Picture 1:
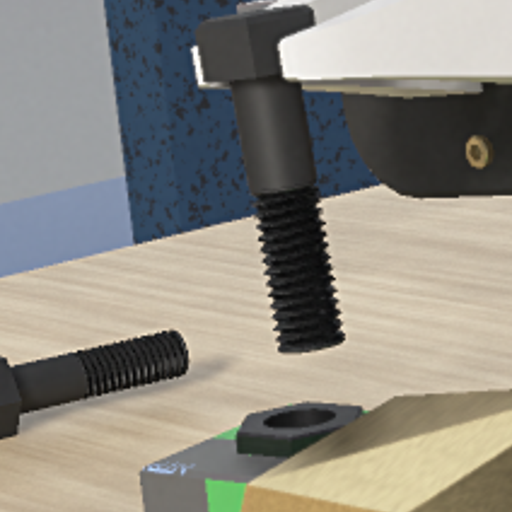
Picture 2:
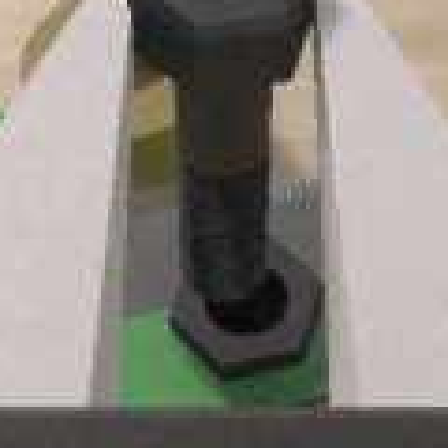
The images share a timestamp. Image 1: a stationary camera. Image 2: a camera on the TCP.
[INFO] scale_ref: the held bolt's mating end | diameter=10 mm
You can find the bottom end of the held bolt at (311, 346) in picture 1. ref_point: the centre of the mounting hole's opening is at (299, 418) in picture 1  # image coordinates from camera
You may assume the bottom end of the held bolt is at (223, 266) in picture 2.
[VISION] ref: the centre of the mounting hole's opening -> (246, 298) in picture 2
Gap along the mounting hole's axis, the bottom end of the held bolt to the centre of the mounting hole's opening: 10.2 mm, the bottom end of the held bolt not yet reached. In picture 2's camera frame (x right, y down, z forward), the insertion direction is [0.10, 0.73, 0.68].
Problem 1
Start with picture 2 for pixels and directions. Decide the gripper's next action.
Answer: Tilt the held bolt's top 5 degrees left, pivoting on its lower end. Move the held bolt 2.1 mm right and 1.9 mm away from the camera. Then slide it straight in.
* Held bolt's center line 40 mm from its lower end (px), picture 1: (262, 63)
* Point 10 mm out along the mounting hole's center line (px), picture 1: (291, 350)
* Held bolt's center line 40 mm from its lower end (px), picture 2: (223, 21)
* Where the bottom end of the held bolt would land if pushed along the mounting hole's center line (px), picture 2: (231, 315)
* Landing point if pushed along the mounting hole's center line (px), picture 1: (319, 416)
